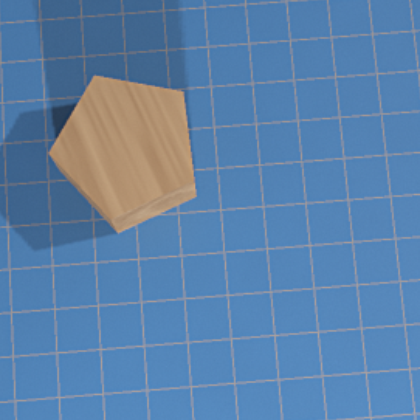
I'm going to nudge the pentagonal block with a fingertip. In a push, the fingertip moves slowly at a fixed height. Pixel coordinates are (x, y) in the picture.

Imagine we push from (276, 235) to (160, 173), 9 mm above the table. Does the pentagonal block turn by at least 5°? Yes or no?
No
